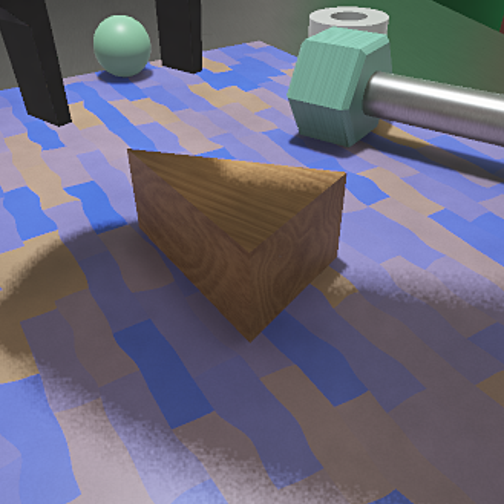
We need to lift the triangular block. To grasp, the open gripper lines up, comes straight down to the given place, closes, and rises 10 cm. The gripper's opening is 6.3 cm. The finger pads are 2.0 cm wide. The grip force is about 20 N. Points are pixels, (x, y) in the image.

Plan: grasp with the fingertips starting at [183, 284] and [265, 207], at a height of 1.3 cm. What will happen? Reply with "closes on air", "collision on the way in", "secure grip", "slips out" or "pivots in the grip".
secure grip
